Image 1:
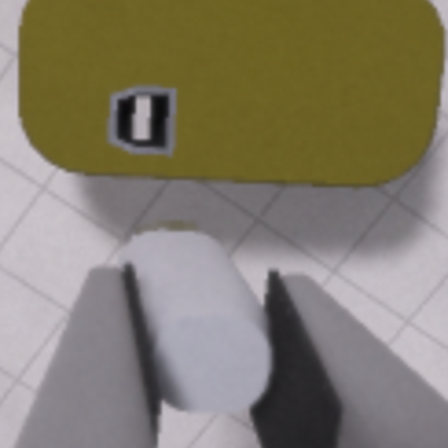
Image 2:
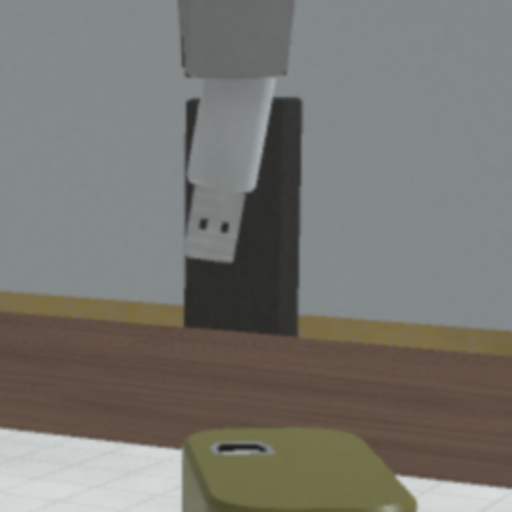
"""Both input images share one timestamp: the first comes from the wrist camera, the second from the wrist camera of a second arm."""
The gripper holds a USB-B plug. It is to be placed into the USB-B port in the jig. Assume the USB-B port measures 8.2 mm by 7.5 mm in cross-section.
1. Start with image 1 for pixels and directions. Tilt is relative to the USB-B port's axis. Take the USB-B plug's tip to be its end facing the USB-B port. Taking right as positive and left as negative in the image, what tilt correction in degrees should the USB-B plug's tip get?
6°
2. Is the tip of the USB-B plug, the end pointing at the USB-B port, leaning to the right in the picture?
No
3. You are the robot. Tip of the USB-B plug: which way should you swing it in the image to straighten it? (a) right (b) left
a
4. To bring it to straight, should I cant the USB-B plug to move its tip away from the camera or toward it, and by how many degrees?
Tip toward the camera, 9°
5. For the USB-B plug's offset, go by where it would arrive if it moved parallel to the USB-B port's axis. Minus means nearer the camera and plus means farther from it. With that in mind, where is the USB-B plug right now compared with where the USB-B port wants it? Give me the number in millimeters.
+6.5 mm
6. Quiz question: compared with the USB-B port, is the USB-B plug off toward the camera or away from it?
Away from it
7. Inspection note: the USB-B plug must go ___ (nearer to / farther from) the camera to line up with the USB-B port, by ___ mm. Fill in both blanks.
Nearer to, 6.5 mm
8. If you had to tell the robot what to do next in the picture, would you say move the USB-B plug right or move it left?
I'd say move it left.
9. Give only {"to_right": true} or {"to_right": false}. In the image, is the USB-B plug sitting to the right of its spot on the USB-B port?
{"to_right": true}
